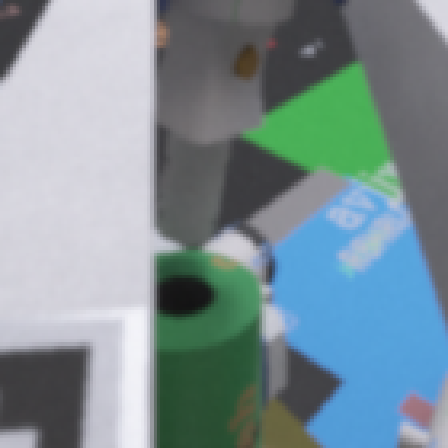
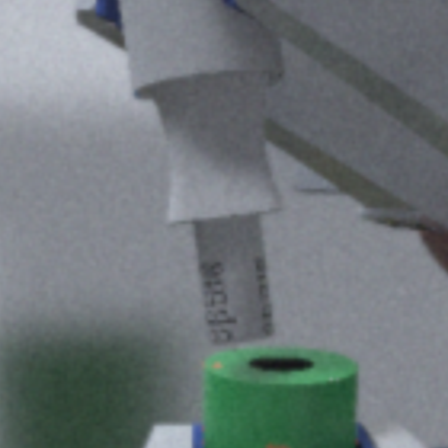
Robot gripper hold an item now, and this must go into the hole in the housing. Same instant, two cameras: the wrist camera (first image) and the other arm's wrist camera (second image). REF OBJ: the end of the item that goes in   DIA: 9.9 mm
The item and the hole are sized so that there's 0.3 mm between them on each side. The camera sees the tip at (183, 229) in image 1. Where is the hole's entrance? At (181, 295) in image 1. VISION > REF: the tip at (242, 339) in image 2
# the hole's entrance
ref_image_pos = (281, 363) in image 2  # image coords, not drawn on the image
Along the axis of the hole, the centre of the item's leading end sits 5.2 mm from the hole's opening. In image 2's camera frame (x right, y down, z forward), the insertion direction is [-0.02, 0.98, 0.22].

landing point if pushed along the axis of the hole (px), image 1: (183, 261)
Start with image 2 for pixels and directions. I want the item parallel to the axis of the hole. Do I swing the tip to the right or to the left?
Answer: left
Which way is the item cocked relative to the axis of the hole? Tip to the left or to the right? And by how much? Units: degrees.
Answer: 8.1° right
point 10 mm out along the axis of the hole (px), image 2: (282, 300)
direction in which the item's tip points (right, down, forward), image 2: [0.12, 0.99, 0.11]
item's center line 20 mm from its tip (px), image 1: (205, 104)
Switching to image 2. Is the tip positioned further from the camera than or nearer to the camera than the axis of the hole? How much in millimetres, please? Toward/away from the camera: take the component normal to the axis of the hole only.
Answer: 6.2 mm nearer
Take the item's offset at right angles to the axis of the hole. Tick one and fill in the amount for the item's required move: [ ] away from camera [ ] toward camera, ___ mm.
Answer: Away from camera, 6.2 mm
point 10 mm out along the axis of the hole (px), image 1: (181, 229)
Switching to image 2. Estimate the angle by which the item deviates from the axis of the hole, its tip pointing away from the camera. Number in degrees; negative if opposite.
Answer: -6.1
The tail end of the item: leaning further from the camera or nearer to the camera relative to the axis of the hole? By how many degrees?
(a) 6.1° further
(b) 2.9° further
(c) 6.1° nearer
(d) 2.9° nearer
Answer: a
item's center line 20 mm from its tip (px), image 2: (224, 203)
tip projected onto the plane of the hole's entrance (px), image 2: (241, 373)
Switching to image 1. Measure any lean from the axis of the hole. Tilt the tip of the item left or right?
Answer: Right
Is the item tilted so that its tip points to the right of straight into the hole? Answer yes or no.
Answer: no
